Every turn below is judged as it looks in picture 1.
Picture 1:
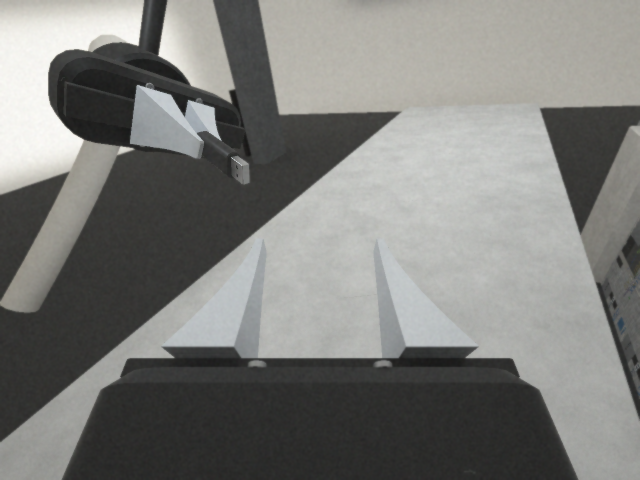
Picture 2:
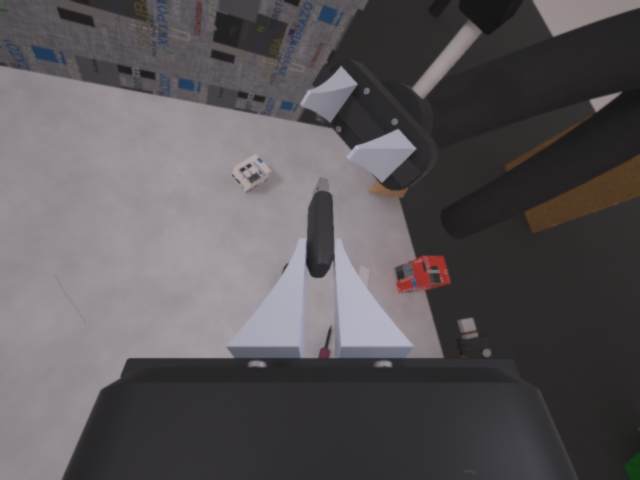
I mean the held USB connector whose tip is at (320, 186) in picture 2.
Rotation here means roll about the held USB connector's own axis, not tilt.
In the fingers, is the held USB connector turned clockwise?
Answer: No
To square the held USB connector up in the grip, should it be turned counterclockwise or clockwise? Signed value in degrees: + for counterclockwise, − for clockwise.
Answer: -20
